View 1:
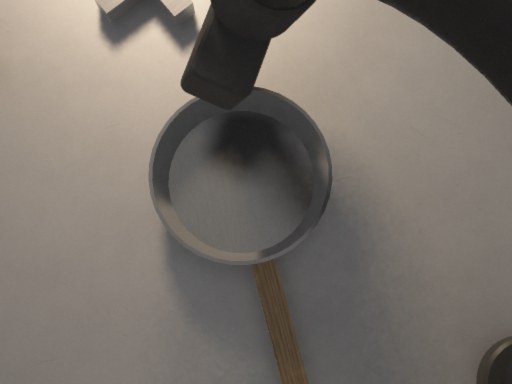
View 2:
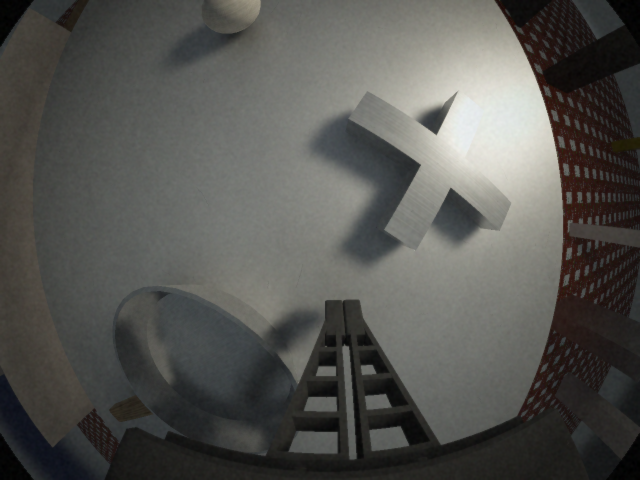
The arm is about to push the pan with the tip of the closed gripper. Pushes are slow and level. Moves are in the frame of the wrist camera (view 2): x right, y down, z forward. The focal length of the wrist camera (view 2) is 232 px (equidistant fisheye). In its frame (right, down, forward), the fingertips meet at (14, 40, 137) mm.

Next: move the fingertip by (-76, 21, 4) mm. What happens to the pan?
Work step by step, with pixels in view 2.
The push goes from (342, 305) to (227, 330).
In view 2, it goes mostly left.
The center of mass is at (200, 375). Projected to the push's height, it's at (196, 379).
The push's line passes above the center of mass.
Pushing left, above the center of mass, turns it counterclockwise.
Answer: It slides, and turns counterclockwise by about 10° (seen from above).

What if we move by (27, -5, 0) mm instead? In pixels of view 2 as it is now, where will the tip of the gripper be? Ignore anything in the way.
(384, 296)

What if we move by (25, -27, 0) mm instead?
(383, 262)

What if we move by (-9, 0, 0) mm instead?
(327, 306)
